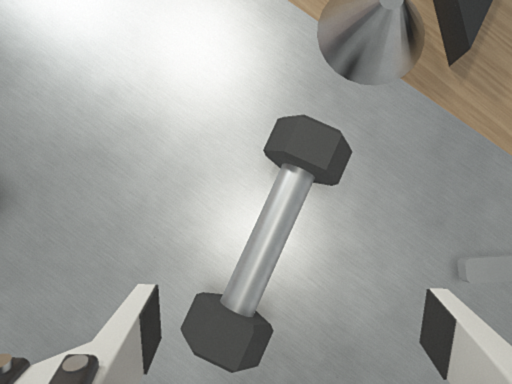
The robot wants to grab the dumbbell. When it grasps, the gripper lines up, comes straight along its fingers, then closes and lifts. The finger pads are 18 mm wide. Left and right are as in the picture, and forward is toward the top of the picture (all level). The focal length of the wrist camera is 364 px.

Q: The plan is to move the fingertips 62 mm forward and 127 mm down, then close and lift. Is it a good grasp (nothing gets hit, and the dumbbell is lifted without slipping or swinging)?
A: No
